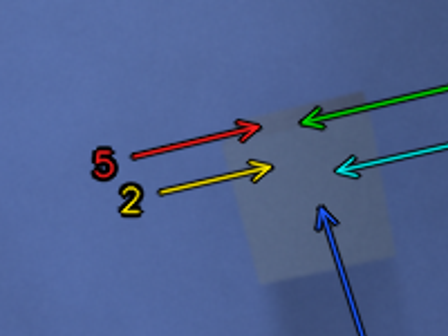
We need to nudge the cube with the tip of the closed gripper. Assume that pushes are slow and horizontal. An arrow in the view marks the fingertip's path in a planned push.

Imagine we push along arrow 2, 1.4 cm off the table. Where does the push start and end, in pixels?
From [160, 192] to [269, 167]

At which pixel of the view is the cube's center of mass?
[312, 185]

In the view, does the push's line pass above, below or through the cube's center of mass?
Above it

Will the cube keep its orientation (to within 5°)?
No.
